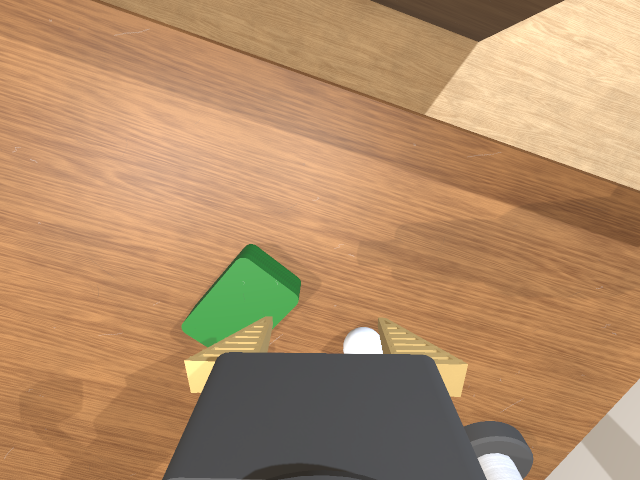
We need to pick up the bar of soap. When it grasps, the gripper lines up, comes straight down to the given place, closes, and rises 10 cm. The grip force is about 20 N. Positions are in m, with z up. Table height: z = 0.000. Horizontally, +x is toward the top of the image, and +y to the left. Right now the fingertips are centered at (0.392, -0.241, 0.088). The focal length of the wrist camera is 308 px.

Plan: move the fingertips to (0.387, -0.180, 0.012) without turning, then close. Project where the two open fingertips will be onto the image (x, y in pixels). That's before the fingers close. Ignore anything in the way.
(214, 268) and (289, 269)

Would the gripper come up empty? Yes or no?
Yes

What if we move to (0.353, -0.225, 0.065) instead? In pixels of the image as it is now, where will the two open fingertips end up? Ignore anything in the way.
(257, 345) and (345, 346)

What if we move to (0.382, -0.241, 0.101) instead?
(269, 350) and (380, 351)
